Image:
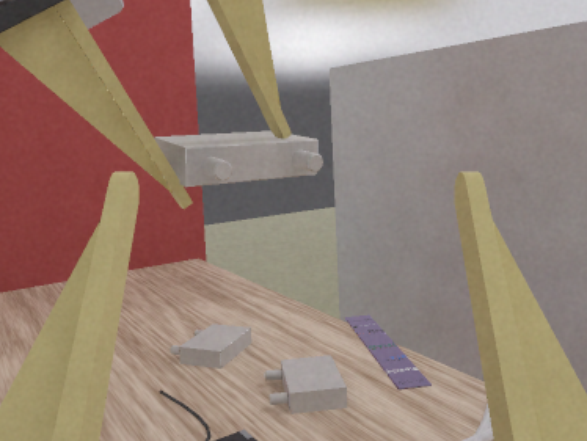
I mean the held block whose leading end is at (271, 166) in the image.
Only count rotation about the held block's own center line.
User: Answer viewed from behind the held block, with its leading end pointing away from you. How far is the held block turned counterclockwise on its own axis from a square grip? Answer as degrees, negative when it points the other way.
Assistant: 30
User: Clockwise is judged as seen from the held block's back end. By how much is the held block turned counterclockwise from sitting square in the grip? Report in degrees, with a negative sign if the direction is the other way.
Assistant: 30
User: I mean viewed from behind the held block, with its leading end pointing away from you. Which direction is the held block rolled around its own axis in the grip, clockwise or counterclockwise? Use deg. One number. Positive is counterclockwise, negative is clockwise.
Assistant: 30
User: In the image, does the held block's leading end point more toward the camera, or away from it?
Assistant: toward
